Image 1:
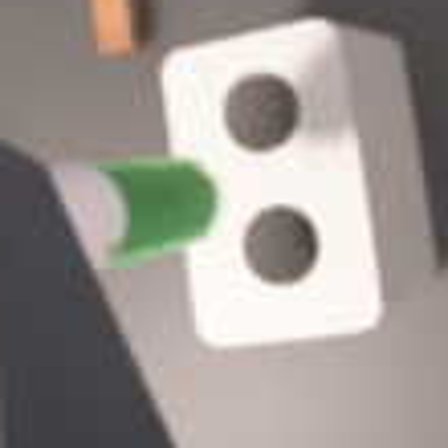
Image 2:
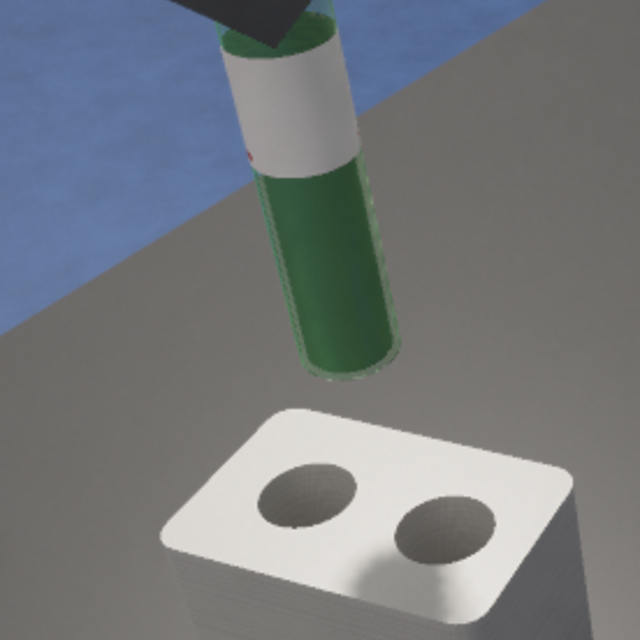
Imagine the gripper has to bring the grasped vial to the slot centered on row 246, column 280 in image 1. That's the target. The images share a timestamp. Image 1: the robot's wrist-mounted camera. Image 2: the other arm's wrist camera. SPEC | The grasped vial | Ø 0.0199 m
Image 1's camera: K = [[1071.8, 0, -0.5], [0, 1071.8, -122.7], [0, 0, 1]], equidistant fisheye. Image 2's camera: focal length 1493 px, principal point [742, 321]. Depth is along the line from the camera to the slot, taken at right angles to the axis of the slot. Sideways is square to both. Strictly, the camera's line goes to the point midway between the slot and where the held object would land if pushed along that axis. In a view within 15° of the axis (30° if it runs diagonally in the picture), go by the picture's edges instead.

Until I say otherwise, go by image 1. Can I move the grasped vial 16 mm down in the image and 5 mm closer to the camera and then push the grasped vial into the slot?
Yes. It's already straight, so go ahead.
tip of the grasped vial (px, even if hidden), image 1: [186, 200]
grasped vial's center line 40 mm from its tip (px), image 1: [94, 215]
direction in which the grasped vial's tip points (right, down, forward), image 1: [0.57, 0.19, 0.80]
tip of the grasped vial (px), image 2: [351, 353]
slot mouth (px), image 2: [307, 494]
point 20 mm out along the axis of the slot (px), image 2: [288, 423]
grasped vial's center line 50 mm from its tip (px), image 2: [301, 133]
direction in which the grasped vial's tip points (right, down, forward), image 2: [0.03, 0.81, 0.58]
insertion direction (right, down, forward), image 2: [0.03, 0.81, 0.58]
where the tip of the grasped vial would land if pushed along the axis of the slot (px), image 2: [383, 492]
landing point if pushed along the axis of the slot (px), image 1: [249, 189]
